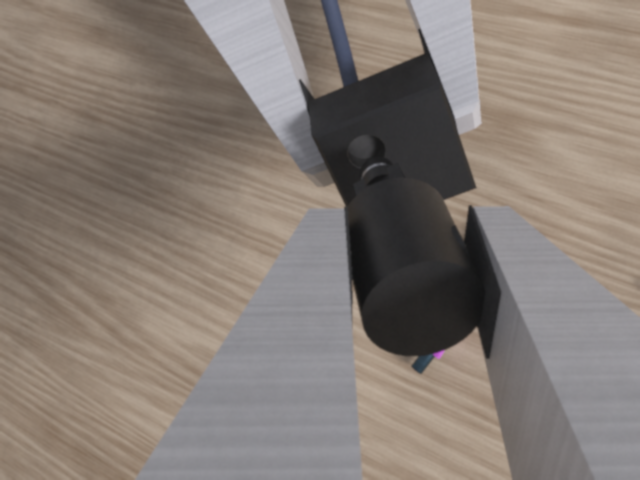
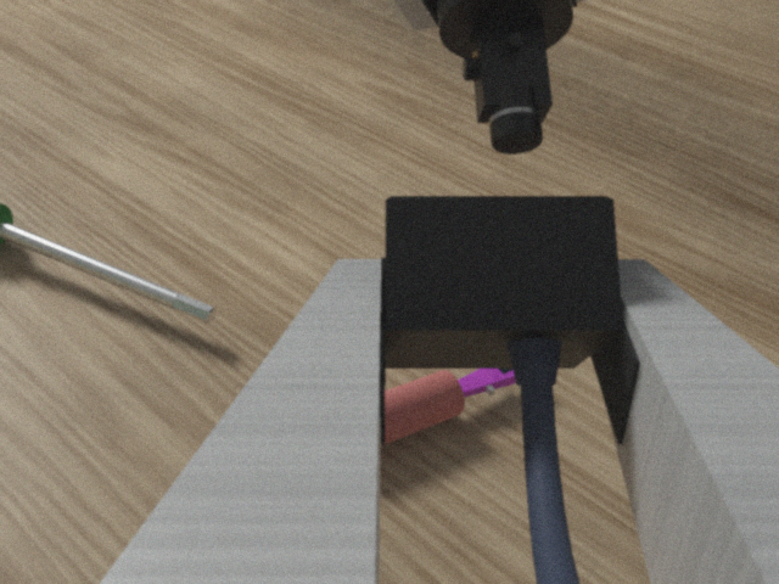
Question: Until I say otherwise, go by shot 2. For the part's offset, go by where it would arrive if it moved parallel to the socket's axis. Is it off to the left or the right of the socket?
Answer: left
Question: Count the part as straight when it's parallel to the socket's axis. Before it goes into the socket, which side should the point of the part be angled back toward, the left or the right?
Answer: It should be angled back toward the left.
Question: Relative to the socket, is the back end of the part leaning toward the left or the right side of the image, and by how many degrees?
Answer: Toward the left side, 3 degrees
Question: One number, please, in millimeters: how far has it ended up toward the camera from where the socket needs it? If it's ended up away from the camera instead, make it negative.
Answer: +1 mm
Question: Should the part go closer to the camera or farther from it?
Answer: Farther
